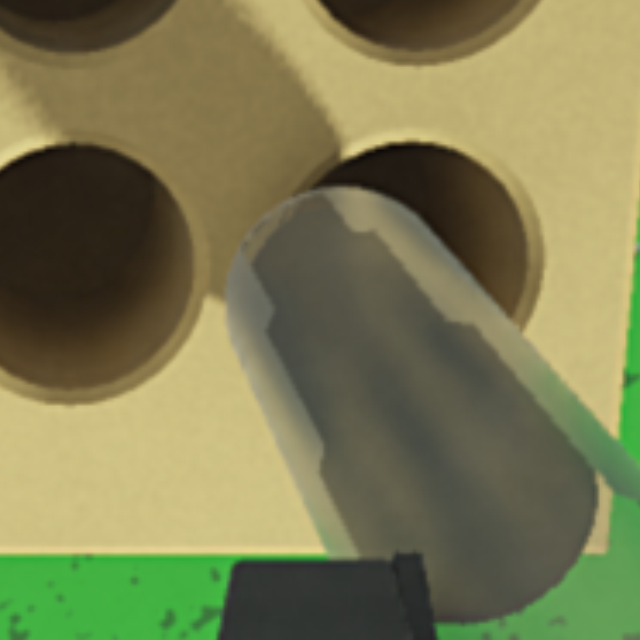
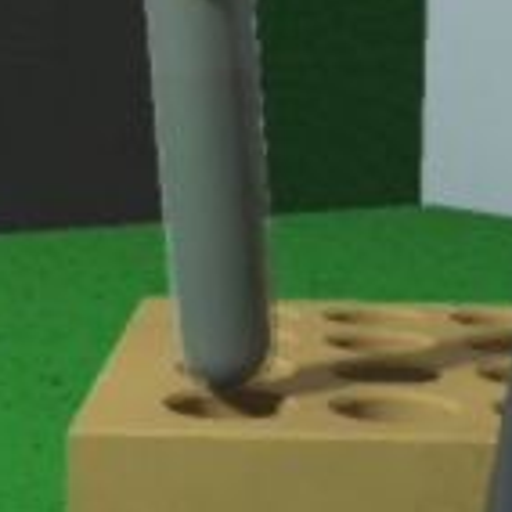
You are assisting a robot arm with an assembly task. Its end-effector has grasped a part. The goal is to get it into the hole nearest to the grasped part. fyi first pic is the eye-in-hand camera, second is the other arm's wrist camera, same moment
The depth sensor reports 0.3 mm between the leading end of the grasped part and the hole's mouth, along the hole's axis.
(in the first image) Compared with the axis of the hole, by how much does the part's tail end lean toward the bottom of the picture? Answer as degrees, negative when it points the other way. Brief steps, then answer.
Tip at (319, 273)
50 mm back along its center line: (468, 504)
If it were straight, that would be at (455, 427)
The difference has a component of 77.8 px toward the bottom of the picture
At about 17.69 px/mm, that's 77.8 / 17.69 = 4.4 mm
Its tail end leans asin(4.4 / 50) = 5° that way, so its tip points toward the top of the picture
Final answer: +5
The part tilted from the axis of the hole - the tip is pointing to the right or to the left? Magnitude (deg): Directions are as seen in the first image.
left, 1 deg
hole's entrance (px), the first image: (405, 269)
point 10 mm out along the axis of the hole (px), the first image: (431, 292)
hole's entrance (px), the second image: (230, 403)
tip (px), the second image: (230, 391)
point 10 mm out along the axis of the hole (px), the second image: (231, 339)
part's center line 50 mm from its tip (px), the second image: (205, 77)
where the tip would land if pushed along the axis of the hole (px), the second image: (230, 393)
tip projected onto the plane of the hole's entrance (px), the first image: (318, 273)
